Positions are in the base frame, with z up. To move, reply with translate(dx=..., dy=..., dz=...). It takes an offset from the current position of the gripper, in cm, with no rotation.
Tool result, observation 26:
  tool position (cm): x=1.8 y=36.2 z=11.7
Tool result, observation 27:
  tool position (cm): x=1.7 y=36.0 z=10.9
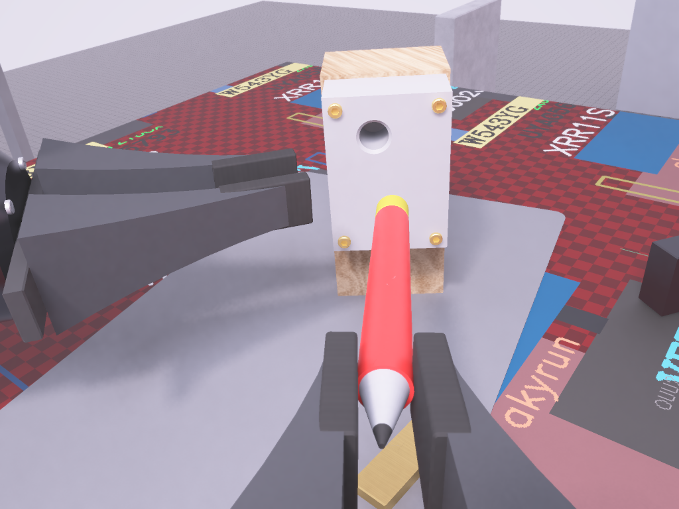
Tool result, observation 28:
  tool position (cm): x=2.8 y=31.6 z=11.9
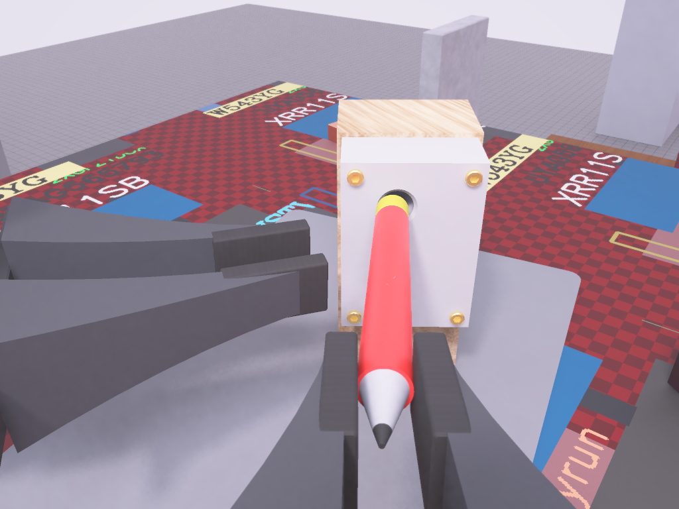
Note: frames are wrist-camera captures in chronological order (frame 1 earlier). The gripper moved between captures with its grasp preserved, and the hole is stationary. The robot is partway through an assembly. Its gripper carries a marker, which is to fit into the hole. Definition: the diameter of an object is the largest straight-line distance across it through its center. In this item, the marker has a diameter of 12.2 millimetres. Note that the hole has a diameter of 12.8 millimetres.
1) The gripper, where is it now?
x=2.8 y=31.6 z=11.9
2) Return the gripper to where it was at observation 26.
translate(dx=-1.0, dy=4.6, dz=-0.2)
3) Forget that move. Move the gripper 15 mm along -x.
translate(dx=-1.5, dy=0.0, dz=0.0)
